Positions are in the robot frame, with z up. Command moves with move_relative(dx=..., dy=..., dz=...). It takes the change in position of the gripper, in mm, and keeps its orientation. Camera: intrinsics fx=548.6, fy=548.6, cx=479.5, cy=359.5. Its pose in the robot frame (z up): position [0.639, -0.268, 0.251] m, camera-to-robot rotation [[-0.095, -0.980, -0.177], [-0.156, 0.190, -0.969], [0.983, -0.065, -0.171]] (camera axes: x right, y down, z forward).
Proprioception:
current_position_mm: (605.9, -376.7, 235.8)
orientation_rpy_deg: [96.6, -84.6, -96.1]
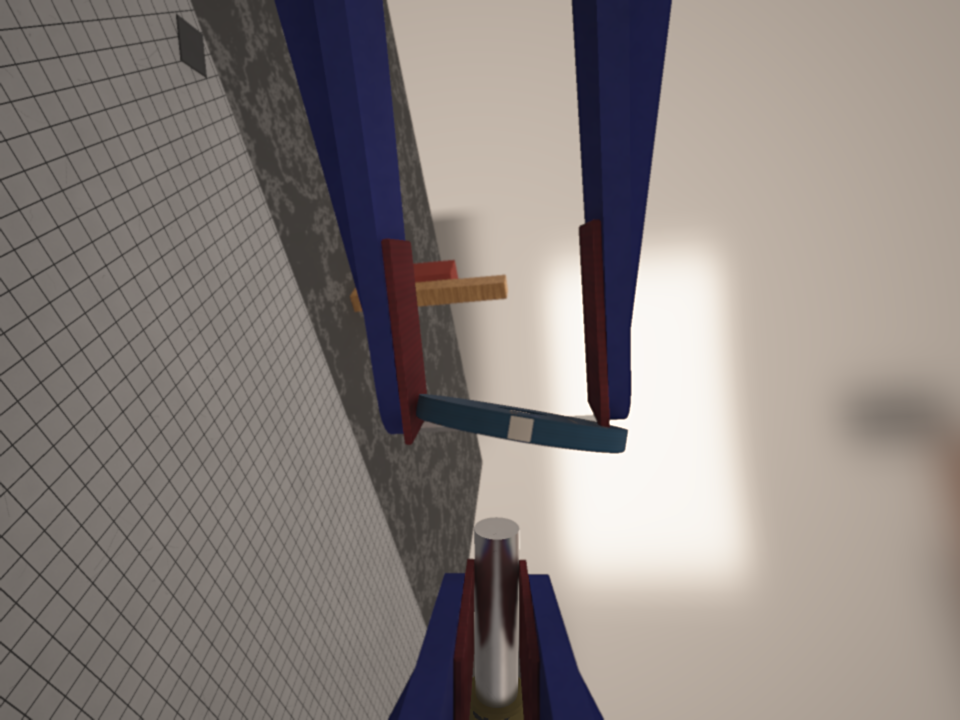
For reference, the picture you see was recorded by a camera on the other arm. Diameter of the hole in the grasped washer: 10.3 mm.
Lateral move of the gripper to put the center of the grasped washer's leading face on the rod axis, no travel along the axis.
move_relative(dx=0.4, dy=-0.6, dz=-4.6)
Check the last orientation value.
[96.6, -84.6, -96.1]
